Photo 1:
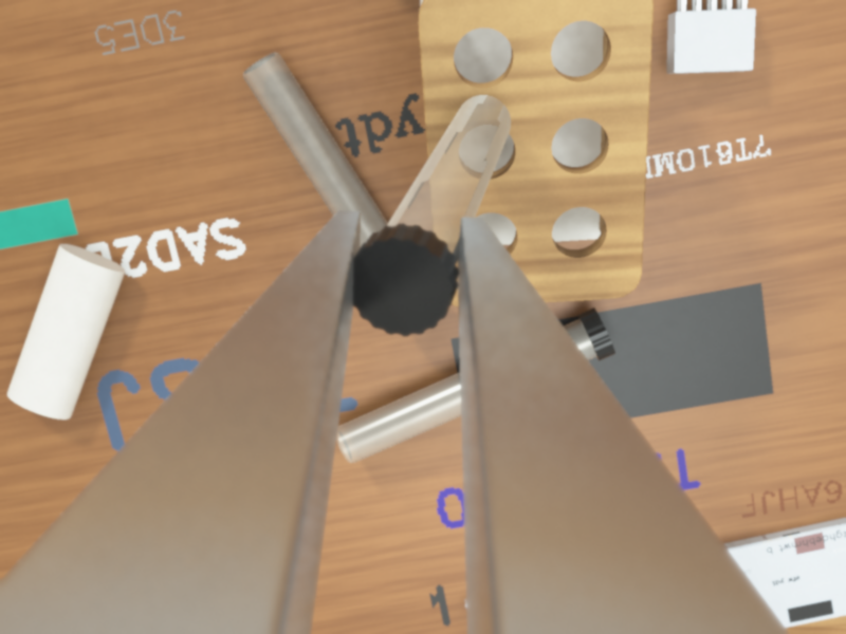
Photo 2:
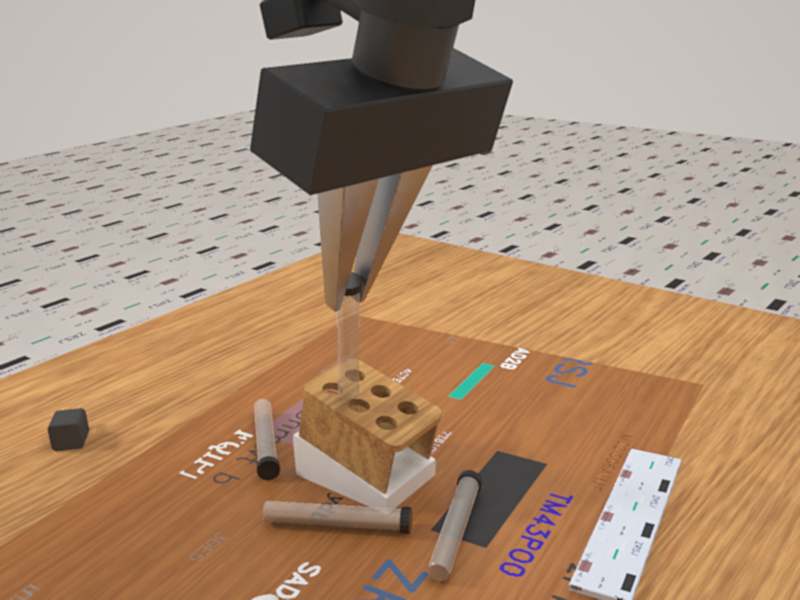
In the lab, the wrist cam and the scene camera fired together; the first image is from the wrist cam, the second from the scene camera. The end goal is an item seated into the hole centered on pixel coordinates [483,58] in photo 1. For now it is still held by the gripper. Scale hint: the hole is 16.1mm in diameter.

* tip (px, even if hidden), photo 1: (484,121)
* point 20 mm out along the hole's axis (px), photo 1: (487,75)
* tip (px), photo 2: (348,393)
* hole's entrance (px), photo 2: (332,388)
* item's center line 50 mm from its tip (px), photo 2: (348,343)
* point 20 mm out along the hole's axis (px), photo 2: (335,367)
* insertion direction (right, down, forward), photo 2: [-0.16, 0.85, 0.51]
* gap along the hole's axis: 5 mm
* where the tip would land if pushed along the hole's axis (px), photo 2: (347,399)
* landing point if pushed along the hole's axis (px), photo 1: (483,116)
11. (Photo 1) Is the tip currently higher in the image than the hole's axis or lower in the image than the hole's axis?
lower
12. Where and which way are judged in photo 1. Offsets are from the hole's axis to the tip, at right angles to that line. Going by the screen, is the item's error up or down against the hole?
The error is down on the screen.
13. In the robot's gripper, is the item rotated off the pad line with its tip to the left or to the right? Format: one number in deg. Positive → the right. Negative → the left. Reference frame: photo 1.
11
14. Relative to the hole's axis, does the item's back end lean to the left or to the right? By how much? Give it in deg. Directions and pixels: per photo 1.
left, 11 deg
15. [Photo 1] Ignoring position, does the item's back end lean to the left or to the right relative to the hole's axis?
left
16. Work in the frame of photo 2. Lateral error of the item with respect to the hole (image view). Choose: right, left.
Right
